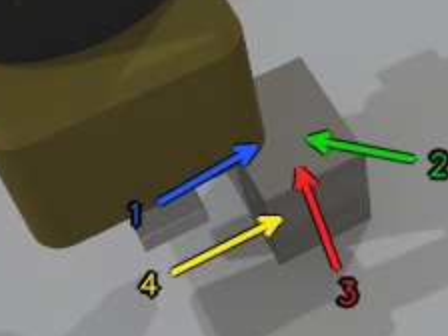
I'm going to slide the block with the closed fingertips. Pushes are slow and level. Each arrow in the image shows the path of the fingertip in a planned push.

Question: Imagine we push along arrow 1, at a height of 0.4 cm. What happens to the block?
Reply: It slides, and turns clockwise by about 30° (seen from above).

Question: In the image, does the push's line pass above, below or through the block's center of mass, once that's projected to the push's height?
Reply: Above it

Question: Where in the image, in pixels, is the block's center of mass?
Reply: (290, 160)

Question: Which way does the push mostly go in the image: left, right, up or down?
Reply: right

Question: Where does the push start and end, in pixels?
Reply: From (160, 201) to (254, 147)
